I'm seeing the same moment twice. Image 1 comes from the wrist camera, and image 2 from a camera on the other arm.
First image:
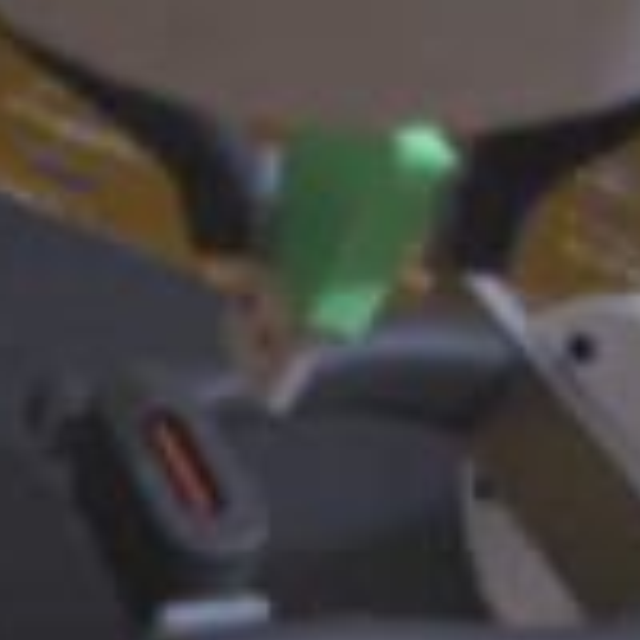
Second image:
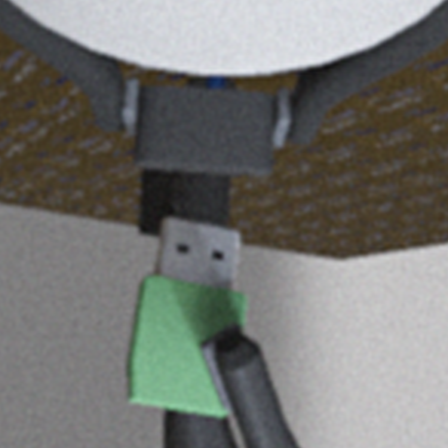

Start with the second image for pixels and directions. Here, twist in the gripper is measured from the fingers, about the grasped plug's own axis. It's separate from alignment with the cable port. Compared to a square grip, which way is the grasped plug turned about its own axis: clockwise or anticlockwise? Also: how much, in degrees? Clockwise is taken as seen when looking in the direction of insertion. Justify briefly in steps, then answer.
Across its tip, its midline runs from (162, 219) to (239, 234)
Square in the fingers, that would run from (169, 215) to (231, 238)
So it's rolled about 24° anticlockwise
=> 24 deg anticlockwise
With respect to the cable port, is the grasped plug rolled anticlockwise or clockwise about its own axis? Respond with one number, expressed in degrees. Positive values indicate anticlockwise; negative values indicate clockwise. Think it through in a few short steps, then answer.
Across its tip, its midline runs from (162, 219) to (239, 234)
Matched to the cable port, that would run from (161, 221) to (240, 232)
So it's rolled about 13° clockwise
=> -13
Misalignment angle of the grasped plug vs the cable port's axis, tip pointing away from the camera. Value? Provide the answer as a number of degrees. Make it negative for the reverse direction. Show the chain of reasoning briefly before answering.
If it were straight, the grasped plug would be seen about 89° from end-on
It's seen about 72° from end-on
Its back end leans 89 - 72 = 17° nearer to the camera, so its tip points further from the camera
=> +17
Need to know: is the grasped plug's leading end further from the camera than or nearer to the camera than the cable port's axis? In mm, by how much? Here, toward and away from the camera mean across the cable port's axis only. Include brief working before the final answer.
The second image: tip at (201, 227), cable port at (209, 170)
The first image: tip at (250, 367), cable port at (182, 460)
Let g be the gap along the axis, d the offset away from the second image's camera, and s the offset to the right in the second image
s ≈ -1.0 mm
In the second image it looks 11.3 mm out along the axis: 1.0 g + 0.09 d = 11.3
In the first image it looks 4.3 mm across the axis (right is positive): -0.81 d + 0.59 s = 4.3
Solving: g = 11.8 mm, d = -6.0 mm
=> 6.0 mm nearer
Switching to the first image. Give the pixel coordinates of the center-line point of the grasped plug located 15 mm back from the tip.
(313, 256)
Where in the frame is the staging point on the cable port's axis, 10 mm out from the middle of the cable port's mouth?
(201, 395)
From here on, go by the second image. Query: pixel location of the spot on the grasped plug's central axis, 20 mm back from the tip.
(187, 329)
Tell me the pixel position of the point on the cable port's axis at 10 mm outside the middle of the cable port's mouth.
(206, 218)
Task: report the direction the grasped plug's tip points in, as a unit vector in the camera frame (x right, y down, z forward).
[0.13, -0.89, 0.44]
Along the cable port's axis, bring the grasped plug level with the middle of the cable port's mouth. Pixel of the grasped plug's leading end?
(205, 167)
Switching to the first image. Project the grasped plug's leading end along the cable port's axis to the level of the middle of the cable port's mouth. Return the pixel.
(226, 444)
